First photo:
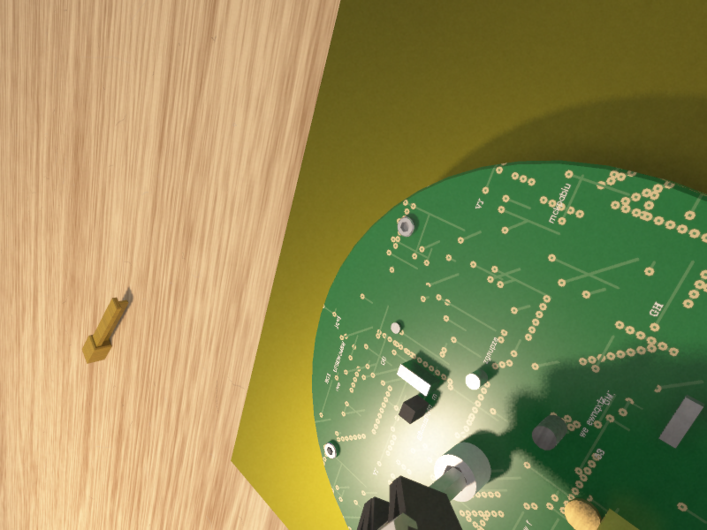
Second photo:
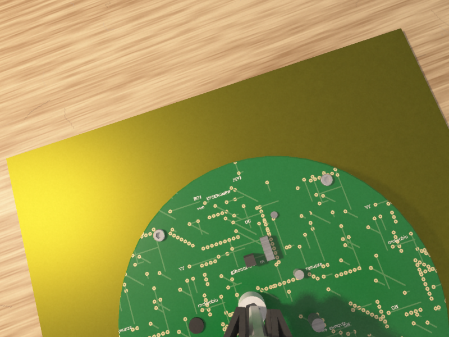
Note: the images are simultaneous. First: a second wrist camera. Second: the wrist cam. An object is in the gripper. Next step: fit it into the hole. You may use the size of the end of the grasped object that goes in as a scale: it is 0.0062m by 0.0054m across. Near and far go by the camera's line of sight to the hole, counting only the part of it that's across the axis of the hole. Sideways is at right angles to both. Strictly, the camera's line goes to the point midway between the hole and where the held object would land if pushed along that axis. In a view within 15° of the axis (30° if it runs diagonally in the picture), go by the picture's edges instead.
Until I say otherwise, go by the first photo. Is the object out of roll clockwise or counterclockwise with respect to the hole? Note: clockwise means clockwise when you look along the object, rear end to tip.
Clockwise

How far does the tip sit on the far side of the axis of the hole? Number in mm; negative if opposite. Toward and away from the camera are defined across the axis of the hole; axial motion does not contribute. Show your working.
The first photo: tip at (456, 478), hole at (454, 478)
The second photo: tip at (253, 312), hole at (252, 311)
Let g be the gap along the axis, d the offset away from the first photo's camera, and s the offset downward in the first photo
s ≈ 0.4 mm
In the first photo it looks -0.4 mm out along the axis: 0.65 g + 0.76 d = -0.4
In the second photo it looks 0.6 mm across the axis (right is positive): -0.99 d - 0.11 s = 0.6
Solving: g = 0.1 mm, d = -0.7 mm
Final answer: -0.7

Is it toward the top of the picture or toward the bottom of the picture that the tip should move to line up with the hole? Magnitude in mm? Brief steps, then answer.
Tip at (456, 478), hole at (454, 478)
Gap along the axis ≈ 0.1 mm
Pushed straight in, it lands at (456, 478)
Its miss has a component of 1.7 px toward the bottom of the picture
Scale that way ≈ 4.34 px/mm
Offset = 1.7 / 4.34 = 0.4 mm
Final answer: Up, 0.4 mm
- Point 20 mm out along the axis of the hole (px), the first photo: (410, 516)
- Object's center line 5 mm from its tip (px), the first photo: (446, 487)
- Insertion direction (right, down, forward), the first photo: [0.65, -0.10, 0.75]
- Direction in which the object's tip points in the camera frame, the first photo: [0.65, -0.10, 0.75]
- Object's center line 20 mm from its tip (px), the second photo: (256, 330)
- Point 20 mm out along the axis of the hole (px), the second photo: (254, 328)
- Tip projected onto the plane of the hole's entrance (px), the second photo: (253, 312)
